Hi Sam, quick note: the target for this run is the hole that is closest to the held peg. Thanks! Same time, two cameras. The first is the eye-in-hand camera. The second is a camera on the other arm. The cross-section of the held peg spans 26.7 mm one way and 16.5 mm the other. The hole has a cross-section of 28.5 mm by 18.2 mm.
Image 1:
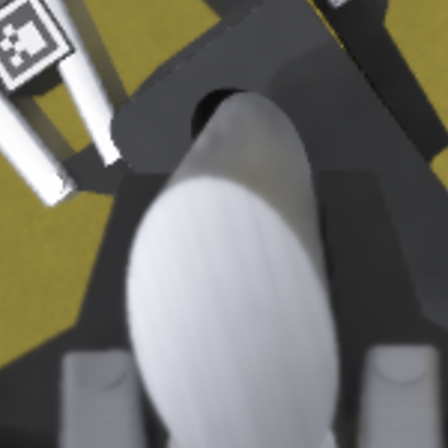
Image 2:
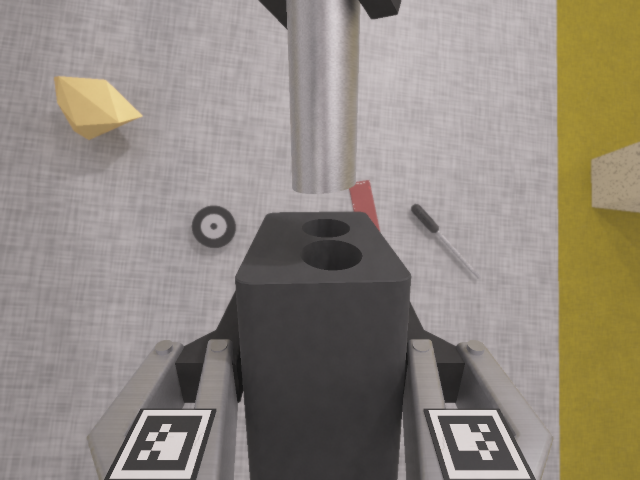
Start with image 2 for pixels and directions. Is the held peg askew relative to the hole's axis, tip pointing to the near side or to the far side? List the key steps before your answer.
If it were straight, the held peg would be seen about 82° from end-on
It's seen about 79° from end-on
Its rear end leans 82 - 79 = 3° to the near side, so its tip points to the far side
Answer: far side

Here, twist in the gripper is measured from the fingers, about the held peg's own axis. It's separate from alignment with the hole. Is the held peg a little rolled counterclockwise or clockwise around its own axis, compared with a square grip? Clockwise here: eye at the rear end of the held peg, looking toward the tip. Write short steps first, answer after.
Across its tip, its midline runs from x=298, y=182 to x=353, y=186
Square in the fingers, that would run from x=301, y=181 to x=350, y=187
So it's rolled about 15° counterclockwise
Answer: counterclockwise

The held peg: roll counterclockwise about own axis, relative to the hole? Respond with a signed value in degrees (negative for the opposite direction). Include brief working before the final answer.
Across its tip, its midline runs from x=298, y=182 to x=353, y=186
Matched to the hole, that would run from x=295, y=184 to x=354, y=184
So it's rolled about 21° clockwise
Answer: -21

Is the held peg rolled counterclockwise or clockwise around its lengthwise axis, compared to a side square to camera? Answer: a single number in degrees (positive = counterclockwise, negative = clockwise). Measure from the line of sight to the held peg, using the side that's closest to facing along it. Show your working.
Across its tip, its midline runs from x=298, y=182 to x=353, y=186
Square to the camera, that would run from x=295, y=184 to x=354, y=184
So it's rolled about 18° clockwise
Answer: -18

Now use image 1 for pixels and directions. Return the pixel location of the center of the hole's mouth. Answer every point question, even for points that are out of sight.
x=252, y=156

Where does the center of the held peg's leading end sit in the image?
x=259, y=170

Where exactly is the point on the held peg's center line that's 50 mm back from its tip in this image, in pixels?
x=249, y=231

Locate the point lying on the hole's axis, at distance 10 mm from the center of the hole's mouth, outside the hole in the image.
x=251, y=166

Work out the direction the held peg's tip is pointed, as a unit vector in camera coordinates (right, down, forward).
[0.02, -0.02, 1.00]

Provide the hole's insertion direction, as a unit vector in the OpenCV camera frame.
[-0.01, -0.06, 1.00]

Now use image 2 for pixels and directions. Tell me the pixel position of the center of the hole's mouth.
x=331, y=253

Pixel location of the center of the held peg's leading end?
x=325, y=184

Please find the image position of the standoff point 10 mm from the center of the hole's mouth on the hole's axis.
x=331, y=220

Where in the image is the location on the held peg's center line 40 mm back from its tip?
x=324, y=21

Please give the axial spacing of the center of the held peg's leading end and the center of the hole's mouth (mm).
20.4 mm

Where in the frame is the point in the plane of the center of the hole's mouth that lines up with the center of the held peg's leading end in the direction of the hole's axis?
x=325, y=253

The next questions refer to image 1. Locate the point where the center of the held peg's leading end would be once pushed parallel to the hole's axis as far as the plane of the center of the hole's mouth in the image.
x=258, y=149

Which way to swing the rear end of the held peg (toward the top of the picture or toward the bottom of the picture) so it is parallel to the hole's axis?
down

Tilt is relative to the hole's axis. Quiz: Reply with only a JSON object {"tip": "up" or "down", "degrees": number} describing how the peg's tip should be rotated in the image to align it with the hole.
{"tip": "up", "degrees": 2}
